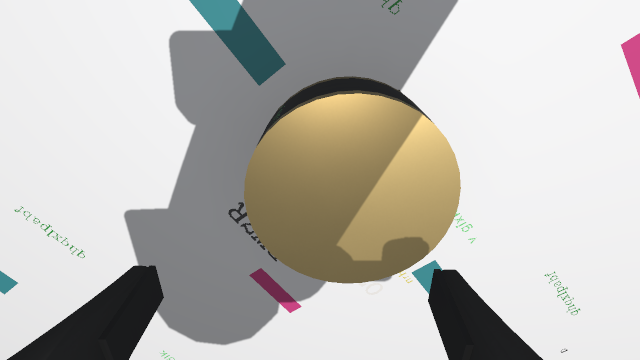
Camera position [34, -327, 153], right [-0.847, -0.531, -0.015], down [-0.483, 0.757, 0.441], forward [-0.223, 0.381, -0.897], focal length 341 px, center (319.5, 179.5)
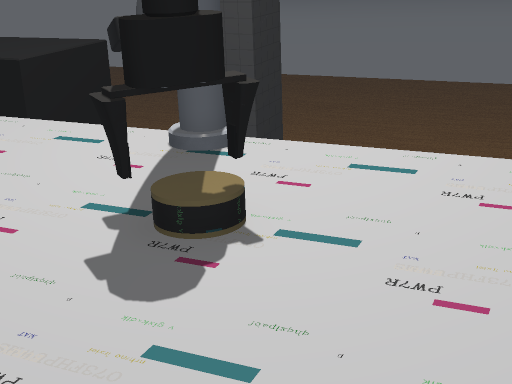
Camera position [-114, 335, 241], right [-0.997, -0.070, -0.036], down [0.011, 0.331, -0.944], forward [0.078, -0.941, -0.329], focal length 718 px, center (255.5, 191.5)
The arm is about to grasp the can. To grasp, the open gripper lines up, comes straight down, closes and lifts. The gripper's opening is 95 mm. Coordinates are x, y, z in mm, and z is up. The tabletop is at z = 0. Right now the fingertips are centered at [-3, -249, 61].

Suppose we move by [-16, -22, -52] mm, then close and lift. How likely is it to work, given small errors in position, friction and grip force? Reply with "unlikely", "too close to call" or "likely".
too close to call

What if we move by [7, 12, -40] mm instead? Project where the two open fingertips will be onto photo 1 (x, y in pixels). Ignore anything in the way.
[173, 231] and [377, 233]

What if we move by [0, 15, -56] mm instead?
[197, 222] and [381, 224]
